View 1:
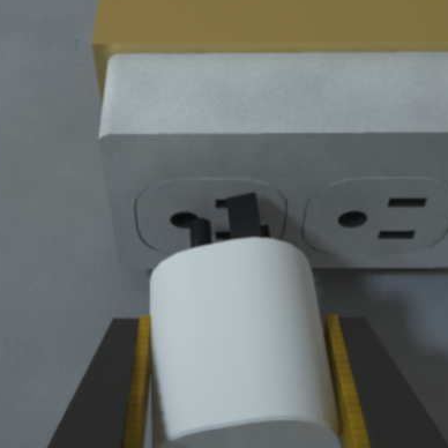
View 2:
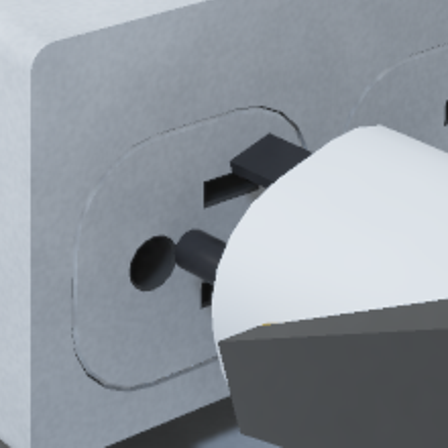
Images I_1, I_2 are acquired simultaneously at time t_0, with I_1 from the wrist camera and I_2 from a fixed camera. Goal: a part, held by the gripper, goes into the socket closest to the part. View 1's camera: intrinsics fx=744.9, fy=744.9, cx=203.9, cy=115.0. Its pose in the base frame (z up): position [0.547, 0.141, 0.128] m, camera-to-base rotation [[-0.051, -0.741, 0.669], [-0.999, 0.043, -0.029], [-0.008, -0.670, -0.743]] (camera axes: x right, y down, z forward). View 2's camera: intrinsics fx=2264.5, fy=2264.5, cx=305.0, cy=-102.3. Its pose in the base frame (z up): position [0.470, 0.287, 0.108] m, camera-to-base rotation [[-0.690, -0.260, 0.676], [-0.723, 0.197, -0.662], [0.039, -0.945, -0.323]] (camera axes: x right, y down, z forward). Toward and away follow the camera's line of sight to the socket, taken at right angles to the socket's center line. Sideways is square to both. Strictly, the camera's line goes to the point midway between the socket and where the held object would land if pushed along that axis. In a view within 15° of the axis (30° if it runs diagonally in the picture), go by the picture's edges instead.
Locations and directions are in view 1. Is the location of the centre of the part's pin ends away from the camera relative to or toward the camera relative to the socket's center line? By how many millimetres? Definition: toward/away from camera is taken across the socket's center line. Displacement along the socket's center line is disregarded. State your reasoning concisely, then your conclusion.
View 1: tip at (225, 217), socket at (210, 220)
View 2: tip at (225, 219), socket at (195, 248)
Let g be the gap along the axis, d the offset away from view 1's camera, and s the offset to the right in view 1
s ≈ 3.3 mm
In view 1 it looks -0.7 mm out along the axis: 0.83 g + 0.56 d - 0.01 s = -0.7
In view 2 it looks -4.5 mm across the axis (down is positive): 0.76 d - 0.65 s = -4.5
Solving: g = 1.3 mm, d = -3.1 mm
=> toward, 3.1 mm
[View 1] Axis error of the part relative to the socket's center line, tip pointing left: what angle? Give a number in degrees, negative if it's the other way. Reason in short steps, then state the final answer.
Tip at (225, 217)
30 mm back along its center line: (238, 345)
If it were straight, that would be at (228, 346)
The difference has a component of 9.4 px right
At about 5.19 px/mm, that's 9.4 / 5.19 = 1.8 mm
Its rear end leans asin(1.8 / 30) = 3° that way, so its tip points left
=> 3
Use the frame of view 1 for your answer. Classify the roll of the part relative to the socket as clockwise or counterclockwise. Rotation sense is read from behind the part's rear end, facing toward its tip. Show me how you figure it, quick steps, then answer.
Across its tip, its midline runs from (190, 224) to (261, 209)
Matched to the socket, that would run from (188, 219) to (262, 214)
So it's rolled about 15° counterclockwise
=> counterclockwise
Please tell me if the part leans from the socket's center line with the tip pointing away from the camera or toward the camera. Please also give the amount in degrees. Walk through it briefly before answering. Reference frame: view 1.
Tip at (225, 217)
30 mm back along its center line: (238, 345)
If it were straight, that would be at (228, 346)
The difference has a component of 1.1 px toward the camera
At about 2.28 px/mm, that's 1.1 / 2.28 = 0.5 mm
Its rear end leans asin(0.5 / 30) = 1° that way, so its tip points away from the camera
=> away, 1 degree
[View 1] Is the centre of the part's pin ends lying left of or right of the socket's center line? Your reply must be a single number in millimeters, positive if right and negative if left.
3.3
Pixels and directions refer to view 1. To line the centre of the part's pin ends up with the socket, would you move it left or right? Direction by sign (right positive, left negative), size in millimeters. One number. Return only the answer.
-3.3
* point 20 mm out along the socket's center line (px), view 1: (211, 301)
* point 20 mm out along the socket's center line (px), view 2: (311, 319)
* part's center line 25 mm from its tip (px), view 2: (385, 299)
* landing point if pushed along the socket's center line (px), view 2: (218, 215)
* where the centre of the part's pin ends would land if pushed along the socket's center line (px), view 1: (225, 211)
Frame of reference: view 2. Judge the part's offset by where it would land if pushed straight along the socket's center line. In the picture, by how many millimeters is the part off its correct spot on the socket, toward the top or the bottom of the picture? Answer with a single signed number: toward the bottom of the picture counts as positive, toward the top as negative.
-4.5 mm
